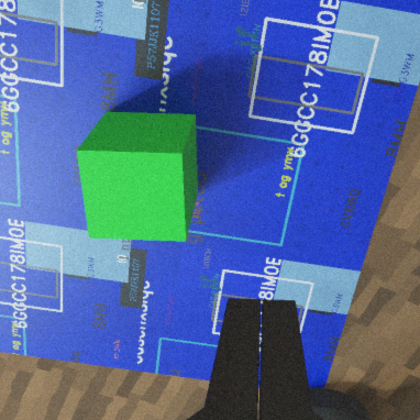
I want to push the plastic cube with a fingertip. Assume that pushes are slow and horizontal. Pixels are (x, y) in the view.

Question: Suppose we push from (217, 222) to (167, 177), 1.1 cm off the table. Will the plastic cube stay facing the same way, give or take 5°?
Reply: Yes.
